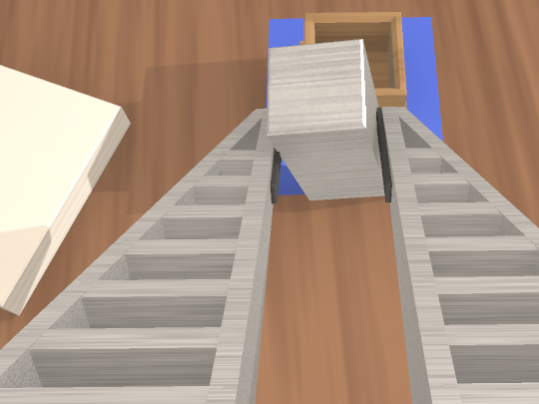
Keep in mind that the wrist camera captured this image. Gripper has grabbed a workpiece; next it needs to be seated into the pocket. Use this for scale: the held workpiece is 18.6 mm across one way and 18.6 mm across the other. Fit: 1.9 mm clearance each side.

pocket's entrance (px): [353, 51]
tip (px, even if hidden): [347, 162]
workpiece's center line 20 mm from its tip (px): [334, 131]
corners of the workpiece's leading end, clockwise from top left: [311, 132], [380, 127], [384, 194], [312, 199]
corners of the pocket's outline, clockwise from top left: [314, 20], [391, 19], [395, 85], [314, 86]
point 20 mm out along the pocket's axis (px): [355, 7]
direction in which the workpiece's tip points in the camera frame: [0.16, 0.36, 0.92]
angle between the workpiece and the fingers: 55°
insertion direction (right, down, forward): [0.01, 0.45, 0.89]

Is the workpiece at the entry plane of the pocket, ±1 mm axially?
no
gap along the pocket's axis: 9 mm
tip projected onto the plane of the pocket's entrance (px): [346, 177]
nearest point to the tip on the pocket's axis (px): [354, 33]

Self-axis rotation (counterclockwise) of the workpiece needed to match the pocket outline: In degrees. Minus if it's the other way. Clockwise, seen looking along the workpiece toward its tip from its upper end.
0

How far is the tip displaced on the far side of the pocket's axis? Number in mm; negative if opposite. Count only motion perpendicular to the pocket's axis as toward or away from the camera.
-39

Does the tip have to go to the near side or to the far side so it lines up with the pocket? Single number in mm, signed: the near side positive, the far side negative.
-39

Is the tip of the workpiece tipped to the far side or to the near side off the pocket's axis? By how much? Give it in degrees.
far side, 6°

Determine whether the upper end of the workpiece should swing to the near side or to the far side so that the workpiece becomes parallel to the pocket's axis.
far side

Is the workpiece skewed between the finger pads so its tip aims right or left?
right
